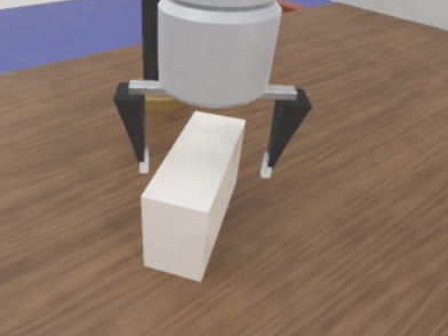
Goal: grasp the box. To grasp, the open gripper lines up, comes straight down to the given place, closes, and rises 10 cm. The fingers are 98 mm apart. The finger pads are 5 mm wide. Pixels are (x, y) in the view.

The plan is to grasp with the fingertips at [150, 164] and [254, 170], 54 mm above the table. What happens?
It's held firmly, and lifts cleanly.
